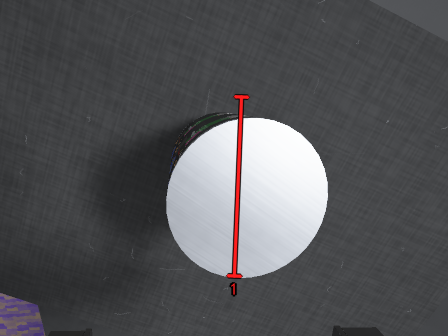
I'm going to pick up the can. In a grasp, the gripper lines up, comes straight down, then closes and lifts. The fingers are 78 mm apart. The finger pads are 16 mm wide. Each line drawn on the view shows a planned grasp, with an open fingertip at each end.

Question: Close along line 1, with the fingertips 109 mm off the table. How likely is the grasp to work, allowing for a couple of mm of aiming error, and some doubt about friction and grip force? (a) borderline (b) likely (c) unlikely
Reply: b
